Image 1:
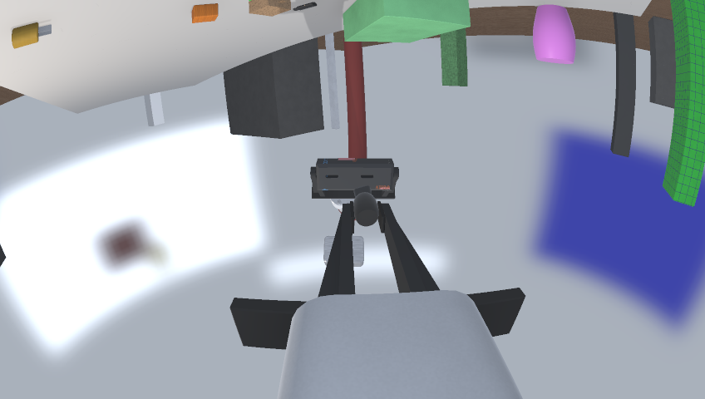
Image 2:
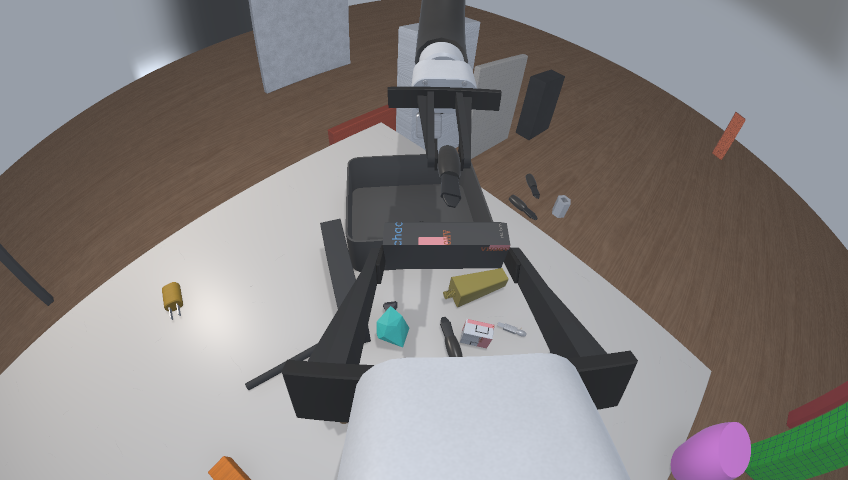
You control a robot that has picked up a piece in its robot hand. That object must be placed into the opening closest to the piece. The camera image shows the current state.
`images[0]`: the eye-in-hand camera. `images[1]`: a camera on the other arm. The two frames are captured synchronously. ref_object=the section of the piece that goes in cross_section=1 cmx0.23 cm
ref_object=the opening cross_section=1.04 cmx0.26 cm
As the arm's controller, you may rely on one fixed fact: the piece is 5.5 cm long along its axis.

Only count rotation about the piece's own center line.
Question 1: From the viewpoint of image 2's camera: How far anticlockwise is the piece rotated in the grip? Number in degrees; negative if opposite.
-15.9

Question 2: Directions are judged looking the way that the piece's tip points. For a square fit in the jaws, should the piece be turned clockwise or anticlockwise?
Clockwise

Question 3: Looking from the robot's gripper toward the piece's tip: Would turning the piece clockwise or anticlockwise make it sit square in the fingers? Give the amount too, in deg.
15.9° clockwise
